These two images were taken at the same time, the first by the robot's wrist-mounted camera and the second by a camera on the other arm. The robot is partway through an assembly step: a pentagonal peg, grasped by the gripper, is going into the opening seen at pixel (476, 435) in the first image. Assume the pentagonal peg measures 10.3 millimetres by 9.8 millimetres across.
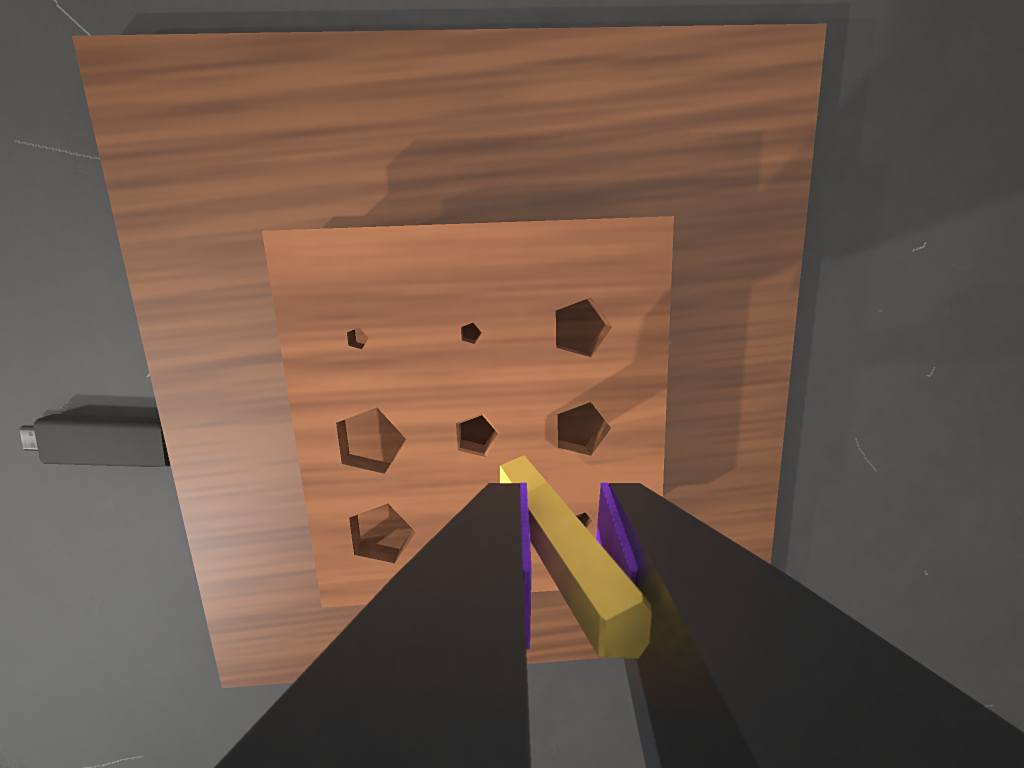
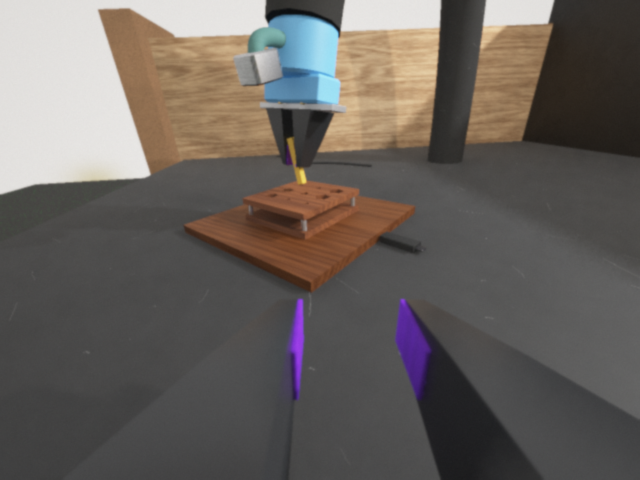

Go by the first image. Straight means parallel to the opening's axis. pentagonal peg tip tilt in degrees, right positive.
-12.9

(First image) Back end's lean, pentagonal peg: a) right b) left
a

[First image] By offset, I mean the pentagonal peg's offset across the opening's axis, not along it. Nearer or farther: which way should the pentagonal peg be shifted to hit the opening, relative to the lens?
Nearer

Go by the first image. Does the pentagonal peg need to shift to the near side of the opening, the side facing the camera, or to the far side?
near

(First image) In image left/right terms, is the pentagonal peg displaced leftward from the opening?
No

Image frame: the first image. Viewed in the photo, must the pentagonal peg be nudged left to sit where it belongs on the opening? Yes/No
Yes

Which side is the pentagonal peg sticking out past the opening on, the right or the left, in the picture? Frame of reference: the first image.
right

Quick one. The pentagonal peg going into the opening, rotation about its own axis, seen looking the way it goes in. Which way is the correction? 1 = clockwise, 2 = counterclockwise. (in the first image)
2
